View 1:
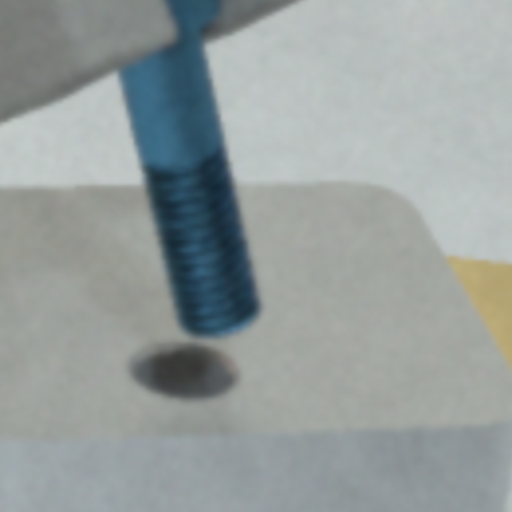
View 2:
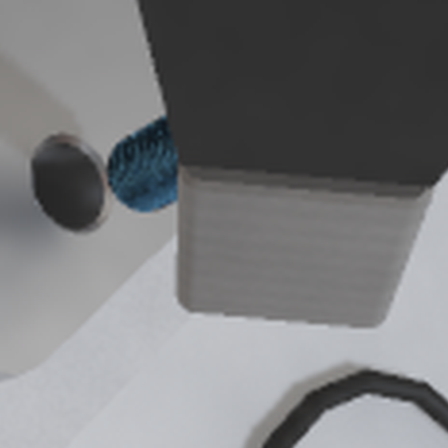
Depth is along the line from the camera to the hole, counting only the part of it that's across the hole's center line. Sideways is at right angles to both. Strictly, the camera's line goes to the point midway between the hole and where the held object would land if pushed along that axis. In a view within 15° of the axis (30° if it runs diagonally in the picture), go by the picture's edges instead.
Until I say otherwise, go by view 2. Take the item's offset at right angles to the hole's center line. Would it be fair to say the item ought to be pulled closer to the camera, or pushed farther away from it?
pulled
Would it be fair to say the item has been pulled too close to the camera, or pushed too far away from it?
pushed
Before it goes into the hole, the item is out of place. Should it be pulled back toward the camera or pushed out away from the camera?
Pulled back
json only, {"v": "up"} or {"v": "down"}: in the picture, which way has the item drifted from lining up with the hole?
{"v": "down"}
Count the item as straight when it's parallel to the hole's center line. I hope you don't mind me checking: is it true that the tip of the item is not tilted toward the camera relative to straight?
Yes
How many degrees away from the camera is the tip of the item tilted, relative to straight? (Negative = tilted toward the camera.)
17°
